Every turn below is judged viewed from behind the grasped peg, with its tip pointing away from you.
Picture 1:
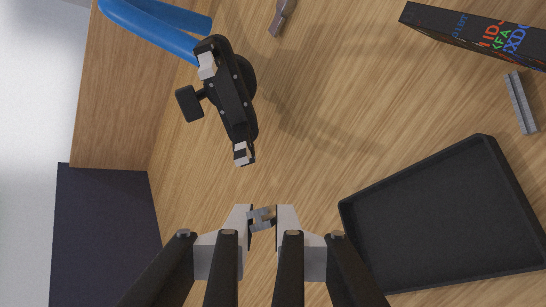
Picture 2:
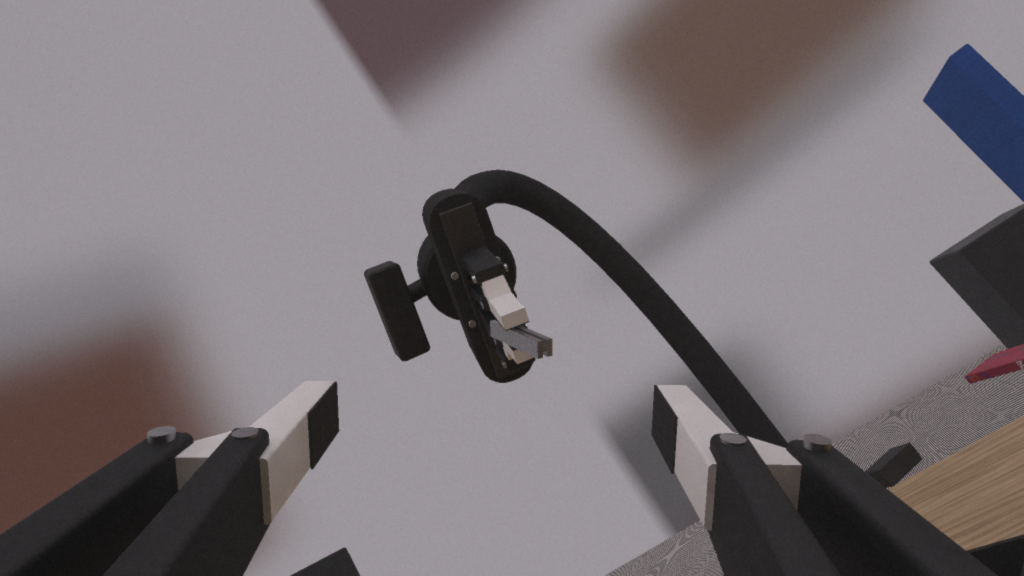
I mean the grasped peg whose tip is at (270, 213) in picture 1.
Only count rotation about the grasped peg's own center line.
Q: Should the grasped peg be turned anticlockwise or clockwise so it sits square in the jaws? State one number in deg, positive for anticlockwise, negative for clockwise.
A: -16.4
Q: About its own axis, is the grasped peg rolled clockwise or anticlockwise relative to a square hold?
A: anticlockwise
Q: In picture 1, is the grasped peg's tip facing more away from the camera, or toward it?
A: away
